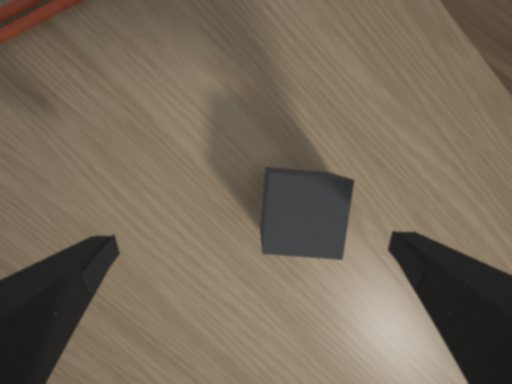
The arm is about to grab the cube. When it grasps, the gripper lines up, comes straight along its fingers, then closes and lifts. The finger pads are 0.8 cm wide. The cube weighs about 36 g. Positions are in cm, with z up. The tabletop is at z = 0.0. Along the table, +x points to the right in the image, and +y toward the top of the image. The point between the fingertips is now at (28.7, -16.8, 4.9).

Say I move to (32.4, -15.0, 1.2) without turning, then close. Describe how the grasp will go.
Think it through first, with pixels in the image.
Open fingertips: (231, 181) and (429, 179)
Their height above the table: 1.2 cm
Way in: clear.
The fingers overlap it by 2.4 cm from their tips.
Width at the pads: 3.5 cm
Once gripped, the pads press on it about 5° from head-on.
Weight: about 36 g
Center of mass: (299, 208)
The pads can hold that.
Answer: It's held firmly, and lifts cleanly.

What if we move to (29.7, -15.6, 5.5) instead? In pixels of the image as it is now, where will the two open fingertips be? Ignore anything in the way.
(136, 218) and (435, 214)

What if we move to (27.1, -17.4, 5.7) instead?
(58, 273) and (353, 268)

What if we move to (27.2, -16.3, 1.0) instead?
(127, 206) and (320, 203)

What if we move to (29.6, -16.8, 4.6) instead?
(146, 241) and (409, 237)

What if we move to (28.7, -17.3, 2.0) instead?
(151, 232) and (356, 229)

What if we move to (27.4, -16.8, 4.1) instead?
(94, 236) and (344, 233)
